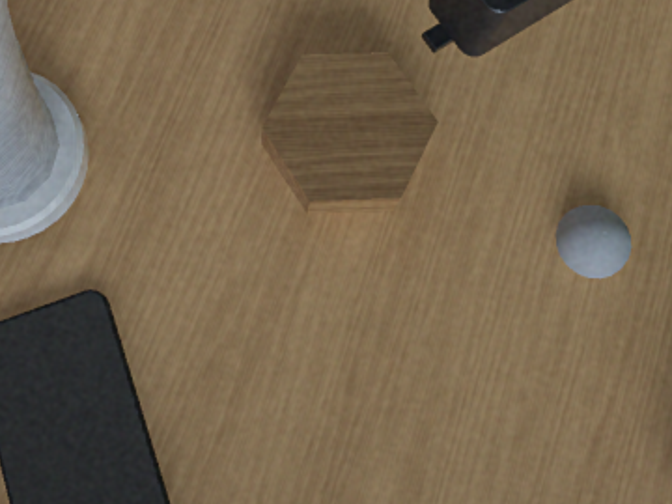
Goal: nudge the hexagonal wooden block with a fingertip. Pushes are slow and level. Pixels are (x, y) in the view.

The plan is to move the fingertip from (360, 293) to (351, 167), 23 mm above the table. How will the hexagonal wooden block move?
It slides along with almost no turn.
